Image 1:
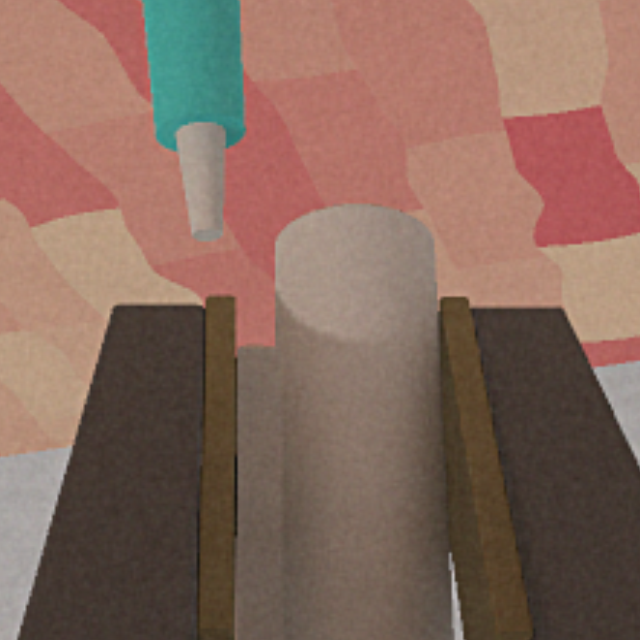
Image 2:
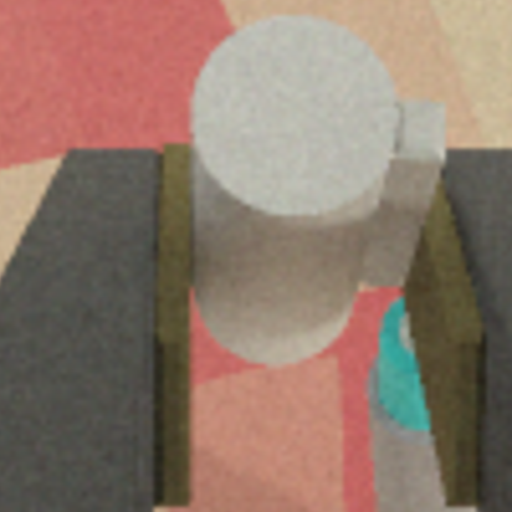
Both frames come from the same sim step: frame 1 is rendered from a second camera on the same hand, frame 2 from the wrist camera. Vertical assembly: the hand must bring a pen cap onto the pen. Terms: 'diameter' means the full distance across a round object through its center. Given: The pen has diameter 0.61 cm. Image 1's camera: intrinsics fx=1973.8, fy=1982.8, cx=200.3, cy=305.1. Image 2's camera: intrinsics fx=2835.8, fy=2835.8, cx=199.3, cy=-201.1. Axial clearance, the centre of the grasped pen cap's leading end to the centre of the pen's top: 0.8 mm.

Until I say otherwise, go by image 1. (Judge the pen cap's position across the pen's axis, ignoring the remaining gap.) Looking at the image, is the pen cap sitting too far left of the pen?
No

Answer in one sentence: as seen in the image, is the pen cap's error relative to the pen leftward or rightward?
Its error is rightward.

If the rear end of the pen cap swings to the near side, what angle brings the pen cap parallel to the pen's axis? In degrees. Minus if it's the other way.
-7.8

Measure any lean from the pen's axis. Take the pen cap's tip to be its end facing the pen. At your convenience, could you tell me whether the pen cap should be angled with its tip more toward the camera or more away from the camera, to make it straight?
Toward

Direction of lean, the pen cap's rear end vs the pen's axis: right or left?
left

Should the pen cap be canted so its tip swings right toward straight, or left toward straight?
Left

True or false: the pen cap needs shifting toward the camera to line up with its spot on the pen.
True
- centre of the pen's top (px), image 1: [207, 235]
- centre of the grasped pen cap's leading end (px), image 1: [354, 243]
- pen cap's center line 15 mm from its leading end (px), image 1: [360, 474]
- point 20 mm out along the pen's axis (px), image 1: [230, 565]
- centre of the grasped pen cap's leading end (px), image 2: [274, 284]
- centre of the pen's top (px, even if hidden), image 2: [424, 297]
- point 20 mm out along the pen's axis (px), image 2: [422, 170]
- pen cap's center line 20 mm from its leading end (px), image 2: [284, 204]
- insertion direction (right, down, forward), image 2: [0.08, 0.48, 0.87]
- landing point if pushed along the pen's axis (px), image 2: [275, 288]
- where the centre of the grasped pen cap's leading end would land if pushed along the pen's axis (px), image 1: [352, 230]

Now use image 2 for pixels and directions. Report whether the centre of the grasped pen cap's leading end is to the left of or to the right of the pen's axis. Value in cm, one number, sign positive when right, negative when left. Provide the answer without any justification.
-0.86

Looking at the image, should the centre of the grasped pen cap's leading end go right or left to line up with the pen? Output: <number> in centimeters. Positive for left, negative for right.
-0.86

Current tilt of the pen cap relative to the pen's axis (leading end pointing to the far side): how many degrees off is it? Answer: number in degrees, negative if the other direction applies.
7.8
